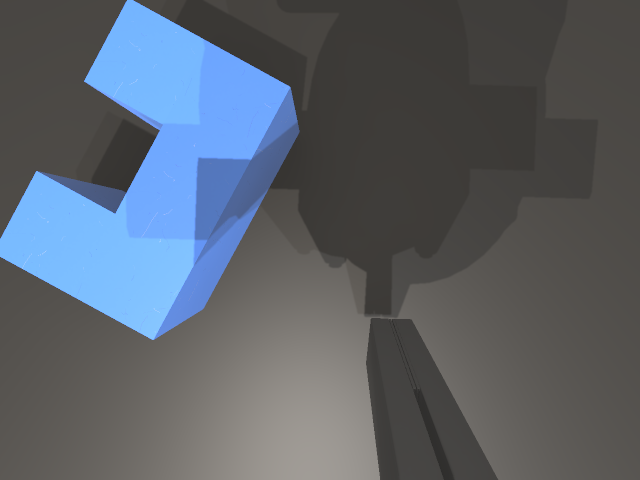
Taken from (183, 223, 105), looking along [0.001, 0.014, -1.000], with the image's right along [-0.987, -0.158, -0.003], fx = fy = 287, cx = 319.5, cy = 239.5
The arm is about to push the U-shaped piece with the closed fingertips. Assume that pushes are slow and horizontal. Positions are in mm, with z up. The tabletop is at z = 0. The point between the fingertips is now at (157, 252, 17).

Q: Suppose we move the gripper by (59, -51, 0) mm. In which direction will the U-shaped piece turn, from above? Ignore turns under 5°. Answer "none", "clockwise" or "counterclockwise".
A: counterclockwise

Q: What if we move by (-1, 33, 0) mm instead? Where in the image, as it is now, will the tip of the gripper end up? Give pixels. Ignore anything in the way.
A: (374, 447)

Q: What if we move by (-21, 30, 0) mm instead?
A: (440, 449)
